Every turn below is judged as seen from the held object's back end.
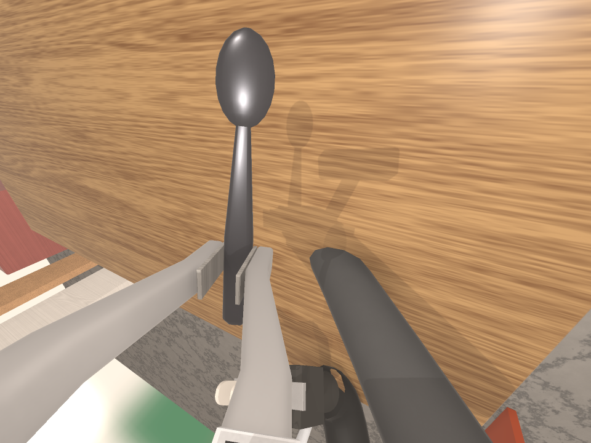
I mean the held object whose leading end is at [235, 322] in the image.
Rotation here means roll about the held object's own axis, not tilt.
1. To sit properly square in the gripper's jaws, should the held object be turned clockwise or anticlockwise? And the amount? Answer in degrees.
Clockwise, 5 deg
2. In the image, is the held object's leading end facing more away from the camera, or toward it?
Away
